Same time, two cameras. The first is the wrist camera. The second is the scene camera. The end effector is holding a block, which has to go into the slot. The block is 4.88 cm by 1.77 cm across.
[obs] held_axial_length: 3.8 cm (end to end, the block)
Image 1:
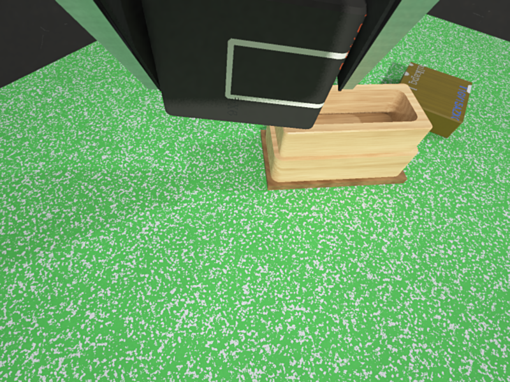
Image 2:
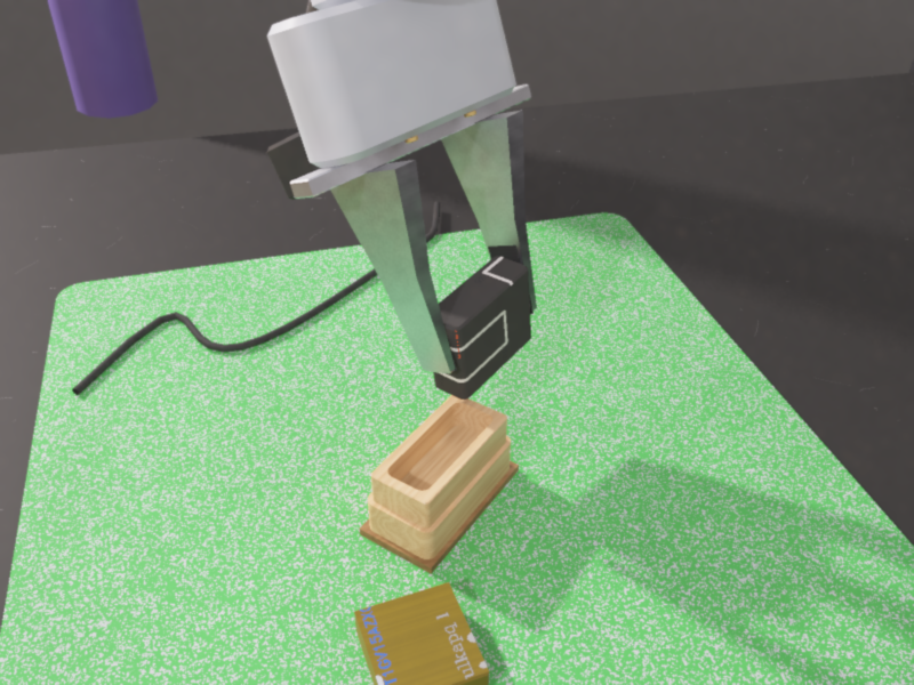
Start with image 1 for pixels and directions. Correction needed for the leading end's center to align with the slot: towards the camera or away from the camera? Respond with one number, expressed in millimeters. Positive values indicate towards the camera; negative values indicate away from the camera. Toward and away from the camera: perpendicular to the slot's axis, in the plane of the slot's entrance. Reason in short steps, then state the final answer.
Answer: Image 1: leading end at (242, 105), slot at (351, 106)
Image 2: leading end at (484, 361), slot at (441, 444)
Let g be the gap along the axis, d the offset away from image 1's camera, and s the offset to the right in image 1
s ≈ -38.9 mm
In image 1 it looks -10.8 mm out along the axis: 0.8 g + 0.59 d + 0.13 s = -10.8
In image 2 it looks 34.5 mm out along the axis: 0.72 g - 0.56 d - 0.41 s = 34.5
Solving: g = 8.9 mm, d = -21.7 mm
Final answer: -21.7

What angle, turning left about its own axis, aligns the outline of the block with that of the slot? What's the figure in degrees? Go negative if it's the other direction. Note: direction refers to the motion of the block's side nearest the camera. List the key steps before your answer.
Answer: Across its leading end, its midline runs from (171, 97) to (308, 112)
Matched to the slot, that would run from (170, 101) to (308, 108)
So it's rolled about 5° left
Final answer: -5

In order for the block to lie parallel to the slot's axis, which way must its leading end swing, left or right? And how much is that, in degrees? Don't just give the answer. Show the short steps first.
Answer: Leading end at (242, 105)
30 mm back along its center line: (253, 10)
If it were straight, that would be at (241, 6)
The difference has a component of 13.1 px right
At about 4.05 px/mm, that's 13.1 / 4.05 = 3.2 mm
Its rear end leans asin(3.2 / 30) = 6° that way, so its leading end points left
Final answer: 6° right

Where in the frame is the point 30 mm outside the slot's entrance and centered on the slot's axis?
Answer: (386, 26)

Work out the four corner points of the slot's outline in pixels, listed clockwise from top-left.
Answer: (285, 91), (402, 89), (420, 121), (293, 125)

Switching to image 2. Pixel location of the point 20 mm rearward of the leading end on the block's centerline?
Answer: (480, 325)

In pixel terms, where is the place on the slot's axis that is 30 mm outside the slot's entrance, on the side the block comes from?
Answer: (441, 385)

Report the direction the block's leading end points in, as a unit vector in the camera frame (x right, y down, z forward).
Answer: [0.10, 0.76, 0.64]

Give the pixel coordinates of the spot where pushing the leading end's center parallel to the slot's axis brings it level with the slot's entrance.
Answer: (484, 377)

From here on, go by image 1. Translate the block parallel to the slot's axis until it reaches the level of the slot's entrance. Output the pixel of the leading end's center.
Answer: (242, 124)

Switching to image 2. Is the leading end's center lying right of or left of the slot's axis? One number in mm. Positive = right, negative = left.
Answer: 16.9

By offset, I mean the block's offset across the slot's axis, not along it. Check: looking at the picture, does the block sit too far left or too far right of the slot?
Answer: Too far right
